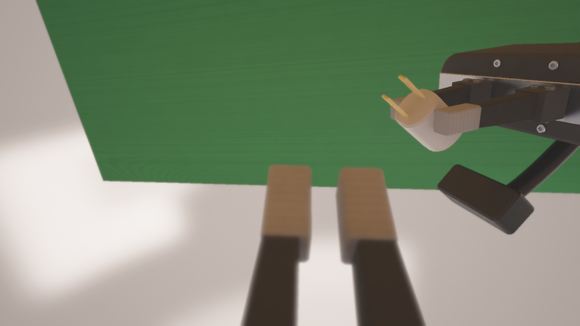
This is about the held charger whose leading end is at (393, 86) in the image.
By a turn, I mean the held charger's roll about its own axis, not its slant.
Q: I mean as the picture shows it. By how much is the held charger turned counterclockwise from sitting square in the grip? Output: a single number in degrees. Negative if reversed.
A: -10
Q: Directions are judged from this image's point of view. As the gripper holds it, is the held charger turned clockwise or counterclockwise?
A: clockwise
